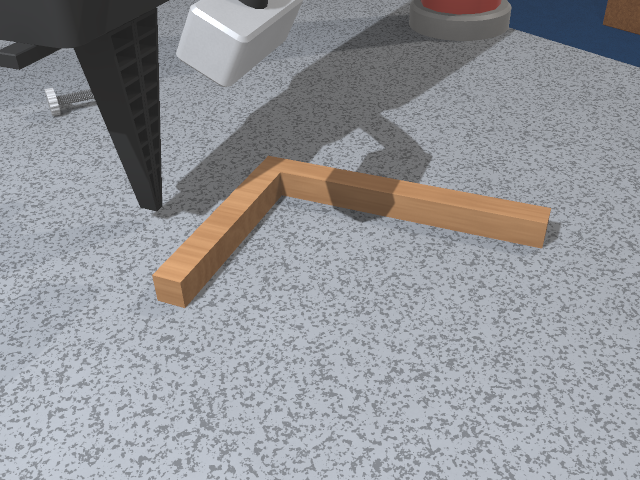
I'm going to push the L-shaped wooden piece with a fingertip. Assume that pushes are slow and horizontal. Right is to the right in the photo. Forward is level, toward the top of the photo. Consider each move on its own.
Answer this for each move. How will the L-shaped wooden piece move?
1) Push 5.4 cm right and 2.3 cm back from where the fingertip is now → It slides, and turns counterclockwise by about 5° (seen from above).
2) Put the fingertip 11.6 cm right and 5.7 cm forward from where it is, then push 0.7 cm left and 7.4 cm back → It slides, and turns clockwise by about 10° (seen from above).
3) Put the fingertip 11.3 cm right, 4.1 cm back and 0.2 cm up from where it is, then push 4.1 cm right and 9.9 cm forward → It slides, and turns counterclockwise by about 25° (seen from above).
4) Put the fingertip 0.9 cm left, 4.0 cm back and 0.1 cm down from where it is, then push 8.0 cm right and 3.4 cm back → It slides, and turns counterclockwise by about 30° (seen from above).
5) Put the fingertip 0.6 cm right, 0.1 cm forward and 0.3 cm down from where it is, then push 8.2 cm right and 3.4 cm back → It slides, and turns counterclockwise by about 20° (seen from above).
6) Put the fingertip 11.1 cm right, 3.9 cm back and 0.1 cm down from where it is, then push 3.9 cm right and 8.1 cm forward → It slides, and turns counterclockwise by about 20° (seen from above).
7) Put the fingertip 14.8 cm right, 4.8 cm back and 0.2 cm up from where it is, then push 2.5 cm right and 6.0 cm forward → It slides, and turns counterclockwise by about 20° (seen from above).
